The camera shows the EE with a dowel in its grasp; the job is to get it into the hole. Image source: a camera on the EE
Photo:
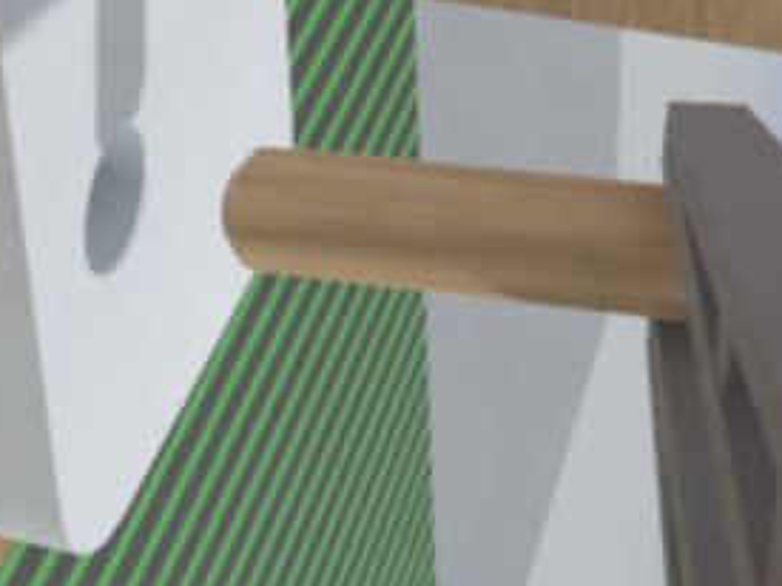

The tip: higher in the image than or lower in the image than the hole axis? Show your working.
Tip at (239, 205), hole at (118, 199)
Gap along the axis ≈ 7.8 mm
Pushed straight in, it lands at (113, 182)
Its miss has a component of 16.1 px up in the image
Scale that way ≈ 17.54 px/mm
Offset = 16.1 / 17.54 = 0.9 mm
=> higher

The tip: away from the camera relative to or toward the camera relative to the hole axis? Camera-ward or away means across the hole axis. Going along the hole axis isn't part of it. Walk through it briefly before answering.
Tip at (239, 205), hole at (118, 199)
Gap along the axis ≈ 7.8 mm
Pushed straight in, it lands at (113, 182)
Its miss has a component of 7.9 px toward the camera
Scale that way ≈ 6.26 px/mm
Offset = 7.9 / 6.26 = 1.3 mm
=> toward

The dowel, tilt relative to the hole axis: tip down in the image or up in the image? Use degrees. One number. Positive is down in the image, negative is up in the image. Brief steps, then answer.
Tip at (239, 205)
20 mm back along its center line: (571, 241)
If it were straight, that would be at (580, 269)
The difference has a component of 25.3 px up in the image
At about 18.84 px/mm, that's 25.3 / 18.84 = 1.3 mm
Its back end leans asin(1.3 / 20) = 4° that way, so its tip points down in the image
=> 4

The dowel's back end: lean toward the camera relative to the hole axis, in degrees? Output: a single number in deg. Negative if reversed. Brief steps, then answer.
If it were straight, the dowel would be seen about 72° from end-on
It's seen about 64° from end-on
Its back end leans 72 - 64 = 8° toward the camera, so its tip points away from the camera
=> 8
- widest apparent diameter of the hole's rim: 154 px
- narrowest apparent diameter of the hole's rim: 55 px
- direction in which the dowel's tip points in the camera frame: [-0.93, -0.02, 0.37]
